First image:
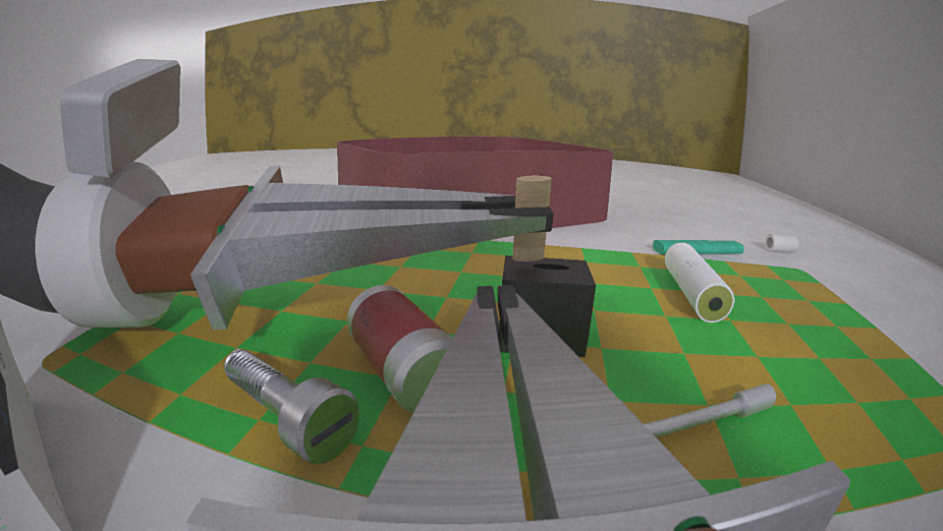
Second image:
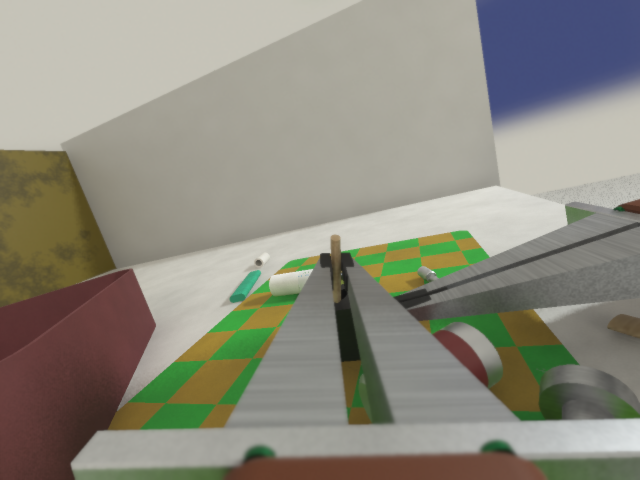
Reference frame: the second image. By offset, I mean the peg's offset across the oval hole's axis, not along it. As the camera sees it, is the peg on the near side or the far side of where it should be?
the near side

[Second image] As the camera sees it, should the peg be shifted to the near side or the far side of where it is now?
the far side

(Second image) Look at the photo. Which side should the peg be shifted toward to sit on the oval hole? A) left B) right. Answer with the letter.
B

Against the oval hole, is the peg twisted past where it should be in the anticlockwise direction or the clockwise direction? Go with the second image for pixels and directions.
anticlockwise

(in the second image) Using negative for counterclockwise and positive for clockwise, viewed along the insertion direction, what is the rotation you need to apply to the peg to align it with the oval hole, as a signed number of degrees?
+13°

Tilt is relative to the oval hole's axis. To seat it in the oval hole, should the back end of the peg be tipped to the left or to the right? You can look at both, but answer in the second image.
left

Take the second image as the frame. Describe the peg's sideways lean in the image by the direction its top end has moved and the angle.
Right, 13°

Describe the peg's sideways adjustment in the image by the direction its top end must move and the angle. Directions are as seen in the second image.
Left, 13°

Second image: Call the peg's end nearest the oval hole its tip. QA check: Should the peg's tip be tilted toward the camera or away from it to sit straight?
The tip should be tilted 4° toward the camera.

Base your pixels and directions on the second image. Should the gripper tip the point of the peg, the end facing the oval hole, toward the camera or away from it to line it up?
Toward the camera

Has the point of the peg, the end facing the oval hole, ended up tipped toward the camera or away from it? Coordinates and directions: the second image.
Away from it
